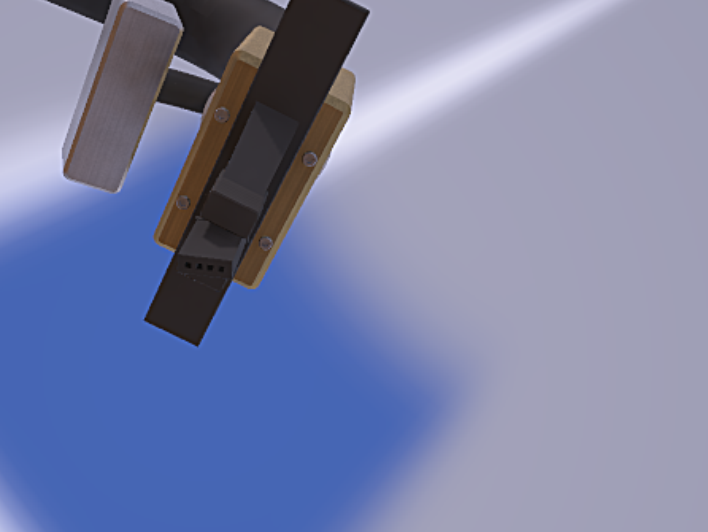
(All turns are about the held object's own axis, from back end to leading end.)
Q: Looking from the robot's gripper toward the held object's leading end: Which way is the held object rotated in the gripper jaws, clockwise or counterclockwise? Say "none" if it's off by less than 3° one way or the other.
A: clockwise
